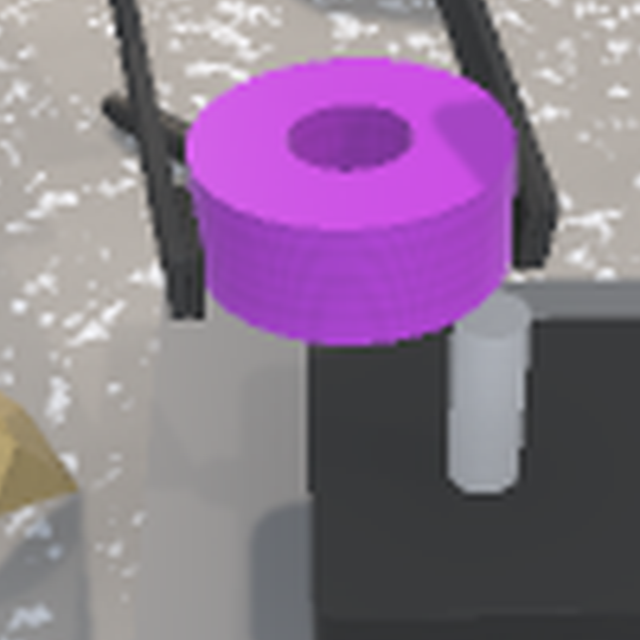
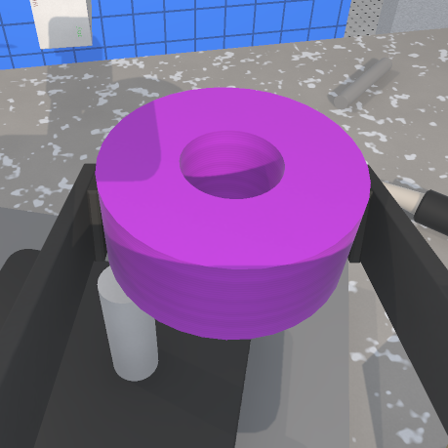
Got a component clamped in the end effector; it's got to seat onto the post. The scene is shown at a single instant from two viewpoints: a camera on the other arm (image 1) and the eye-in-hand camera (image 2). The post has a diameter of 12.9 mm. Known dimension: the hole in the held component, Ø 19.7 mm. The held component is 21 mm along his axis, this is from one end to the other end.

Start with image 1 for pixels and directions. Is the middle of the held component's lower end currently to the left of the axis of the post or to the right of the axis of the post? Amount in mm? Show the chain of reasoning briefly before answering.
Bottom at [354, 249], post at [491, 314]
Gap along the axis ≈ 16.7 mm
Pushed straight on, it lands at [354, 330]
Its miss has a component of 136.7 px to the left
Scale that way ≈ 5.99 px/mm
Offset = 136.7 / 5.99 = 22.8 mm
So: 22.8 mm left

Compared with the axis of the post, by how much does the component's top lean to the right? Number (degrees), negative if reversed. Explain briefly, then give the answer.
Bottom at [354, 249]
20 mm back along its center line: [350, 142]
If it were straight, that would be at [354, 145]
The difference has a component of 4.0 px to the left
At about 6.5 px/mm, that's 4.0 / 6.5 = 0.6 mm
Its top leans asin(0.6 / 20) = 2° that way, so its bottom points to the right
So: -2

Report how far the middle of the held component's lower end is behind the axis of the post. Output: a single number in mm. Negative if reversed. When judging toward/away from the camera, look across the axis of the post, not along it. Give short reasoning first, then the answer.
Image 1: bottom at [354, 249], post at [491, 314]
Image 2: bottom at [224, 237], post at [124, 281]
Let g be the gap along the axis, d the offset away from image 1's camera, and s the offset to the right in image 1
s ≈ -22.8 mm
In image 1 it looks 9.1 mm out along the axis: 0.78 g + 0.63 d + 0.03 s = 9.1
In image 2 it looks 6.0 mm out along the axis: 0.64 g - 0.68 d + 0.36 s = 6.0
Solving: g = 16.7 mm, d = -5.2 mm
So: -5.2
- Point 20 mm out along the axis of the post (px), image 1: [497, 217]
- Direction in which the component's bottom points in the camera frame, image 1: [0.05, 0.78, 0.62]
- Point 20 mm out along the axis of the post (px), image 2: [115, 222]
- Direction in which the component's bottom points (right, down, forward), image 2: [-0.02, 0.68, 0.73]
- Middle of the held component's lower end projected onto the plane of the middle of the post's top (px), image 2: [221, 285]
